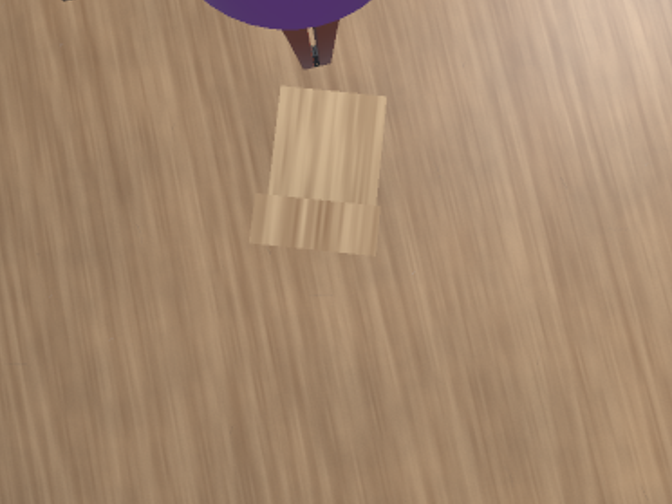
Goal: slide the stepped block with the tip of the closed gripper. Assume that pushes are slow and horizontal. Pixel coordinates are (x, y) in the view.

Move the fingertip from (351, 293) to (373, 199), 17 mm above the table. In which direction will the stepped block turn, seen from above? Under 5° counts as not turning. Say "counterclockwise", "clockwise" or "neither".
counterclockwise

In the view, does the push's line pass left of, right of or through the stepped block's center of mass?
Right of it

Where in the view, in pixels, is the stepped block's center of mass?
(321, 195)

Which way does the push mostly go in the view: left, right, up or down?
up
